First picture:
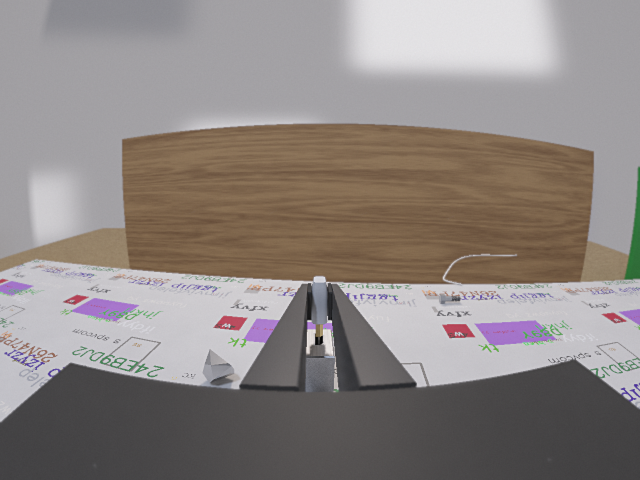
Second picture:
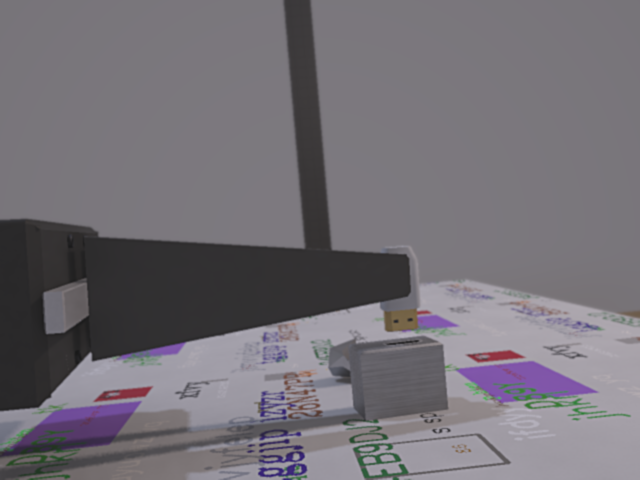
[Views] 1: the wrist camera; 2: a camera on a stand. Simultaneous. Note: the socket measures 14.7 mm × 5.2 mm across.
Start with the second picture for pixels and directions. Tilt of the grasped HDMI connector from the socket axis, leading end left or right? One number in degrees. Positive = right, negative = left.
-0.3
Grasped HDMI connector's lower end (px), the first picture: (319, 331)
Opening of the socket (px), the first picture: (319, 339)
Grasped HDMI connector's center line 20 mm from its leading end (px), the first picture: (319, 302)
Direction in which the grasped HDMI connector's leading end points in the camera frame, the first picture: [-0.01, 0.98, 0.20]
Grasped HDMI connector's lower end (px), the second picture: (402, 329)
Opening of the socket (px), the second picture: (403, 342)
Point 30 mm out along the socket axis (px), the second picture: (397, 272)
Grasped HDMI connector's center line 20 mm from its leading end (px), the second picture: (398, 282)
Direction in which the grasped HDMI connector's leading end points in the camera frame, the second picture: [0.08, 1.00, 0.03]
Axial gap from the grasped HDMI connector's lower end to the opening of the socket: 5.5 mm
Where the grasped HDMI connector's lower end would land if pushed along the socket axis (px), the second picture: (403, 342)
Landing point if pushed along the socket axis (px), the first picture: (319, 339)
